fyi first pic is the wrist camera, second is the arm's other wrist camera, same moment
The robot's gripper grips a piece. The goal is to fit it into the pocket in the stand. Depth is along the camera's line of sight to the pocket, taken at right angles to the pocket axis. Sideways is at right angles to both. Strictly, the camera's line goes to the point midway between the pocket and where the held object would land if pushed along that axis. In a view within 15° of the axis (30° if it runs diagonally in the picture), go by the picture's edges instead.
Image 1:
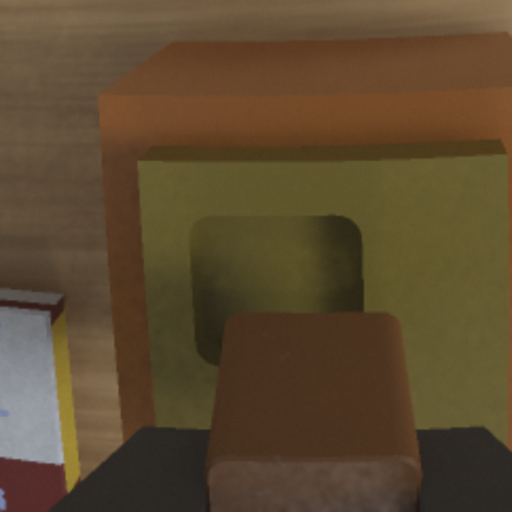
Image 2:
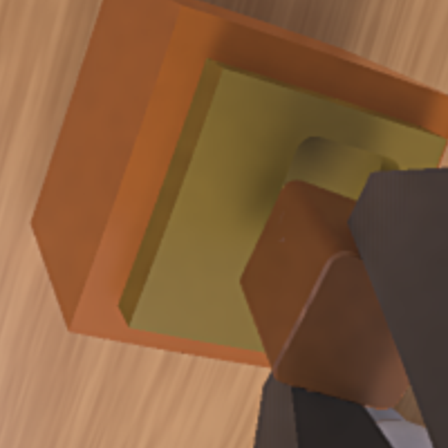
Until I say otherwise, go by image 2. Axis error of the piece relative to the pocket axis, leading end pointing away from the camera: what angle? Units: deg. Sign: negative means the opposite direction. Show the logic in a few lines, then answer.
If it were straight, the piece would be seen about 36° from end-on
It's seen about 29° from end-on
Its tail end leans 36 - 29 = 7° nearer to the camera, so its leading end points further from the camera
Answer: 7

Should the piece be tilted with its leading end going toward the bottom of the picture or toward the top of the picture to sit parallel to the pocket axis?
Down

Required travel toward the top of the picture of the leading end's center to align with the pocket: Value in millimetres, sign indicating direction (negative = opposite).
6.0

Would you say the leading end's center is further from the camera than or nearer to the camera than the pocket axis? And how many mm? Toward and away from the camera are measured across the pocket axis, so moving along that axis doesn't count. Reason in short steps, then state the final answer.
Image 2: leading end at (316, 251), pocket at (333, 206)
Image 1: leading end at (313, 378), pocket at (277, 294)
Let g be the gap along the axis, d the offset away from image 2's camera, and s the offset downward in image 2
s ≈ 6.0 mm
In image 2 it looks 2.0 mm out along the axis: 0.57 g + 0.82 d - 0.03 s = 2.0
In image 1 it looks 7.6 mm out along the axis: 0.38 g - 0.92 d + 0.11 s = 7.6
Solving: g = 9.2 mm, d = -3.7 mm
Answer: 3.7 mm nearer

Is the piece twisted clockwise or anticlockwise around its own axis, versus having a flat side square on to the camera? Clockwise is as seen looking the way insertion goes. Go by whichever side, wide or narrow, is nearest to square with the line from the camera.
Anticlockwise
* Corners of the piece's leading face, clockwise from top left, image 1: (224, 309), (402, 309), (396, 439), (229, 439)
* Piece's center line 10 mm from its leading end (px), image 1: (313, 440)
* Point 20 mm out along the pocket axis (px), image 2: (403, 263)
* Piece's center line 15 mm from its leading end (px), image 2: (348, 304)
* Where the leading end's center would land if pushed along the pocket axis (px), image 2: (289, 225)
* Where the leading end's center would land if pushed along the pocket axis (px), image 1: (318, 341)
